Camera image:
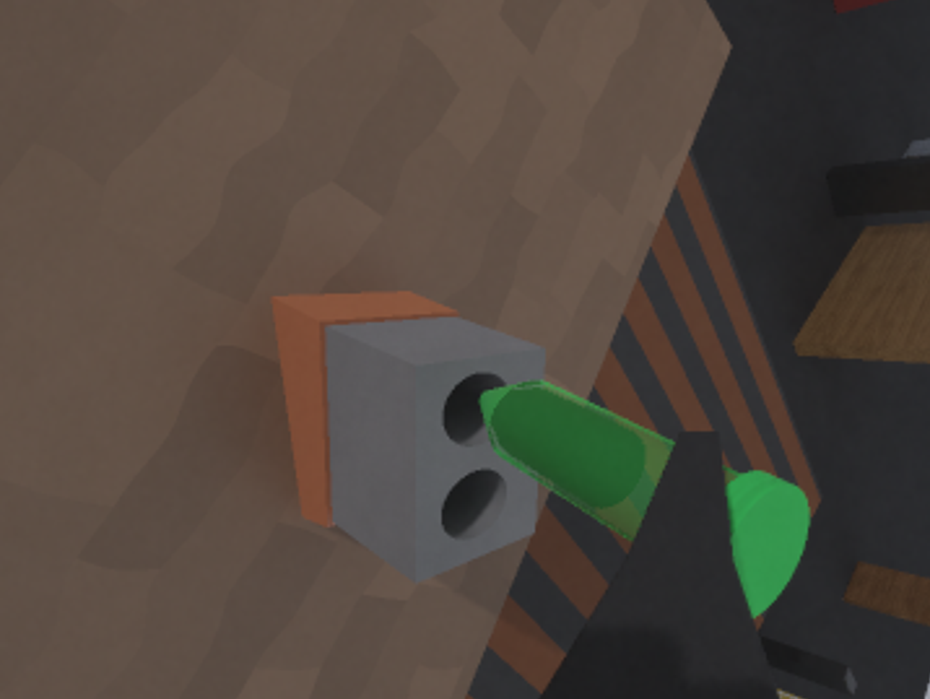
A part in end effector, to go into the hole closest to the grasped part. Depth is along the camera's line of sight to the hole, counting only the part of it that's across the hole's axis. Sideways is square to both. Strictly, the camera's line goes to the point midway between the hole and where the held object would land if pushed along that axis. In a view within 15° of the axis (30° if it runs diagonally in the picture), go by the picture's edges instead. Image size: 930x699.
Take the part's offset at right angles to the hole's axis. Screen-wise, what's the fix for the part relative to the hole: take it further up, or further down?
Take it further down on the screen.
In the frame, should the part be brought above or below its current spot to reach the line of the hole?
Below
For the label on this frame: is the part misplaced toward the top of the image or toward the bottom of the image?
Top
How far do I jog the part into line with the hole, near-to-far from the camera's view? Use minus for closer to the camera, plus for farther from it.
+11 mm
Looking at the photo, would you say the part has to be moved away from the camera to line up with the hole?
Yes
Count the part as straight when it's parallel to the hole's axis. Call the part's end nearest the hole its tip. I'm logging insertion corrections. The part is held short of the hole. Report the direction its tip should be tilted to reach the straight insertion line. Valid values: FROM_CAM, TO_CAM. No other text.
TO_CAM
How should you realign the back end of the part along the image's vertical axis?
Tilt it up
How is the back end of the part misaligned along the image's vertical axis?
Tilted down
